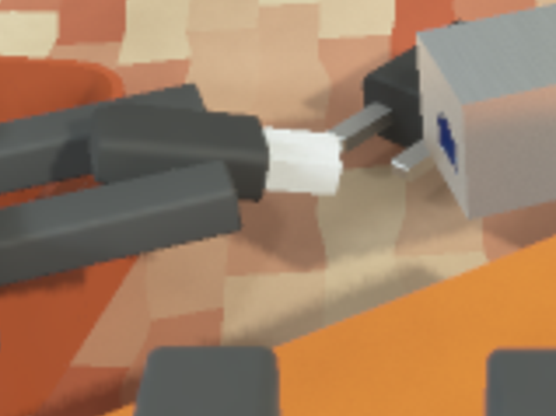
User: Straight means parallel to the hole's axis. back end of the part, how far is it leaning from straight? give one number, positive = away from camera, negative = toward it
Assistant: -8°

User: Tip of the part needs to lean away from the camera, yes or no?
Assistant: No

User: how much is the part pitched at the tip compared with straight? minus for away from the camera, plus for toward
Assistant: -8°

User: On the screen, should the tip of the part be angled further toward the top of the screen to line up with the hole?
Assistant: Yes

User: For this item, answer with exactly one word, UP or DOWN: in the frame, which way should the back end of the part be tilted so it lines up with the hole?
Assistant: DOWN
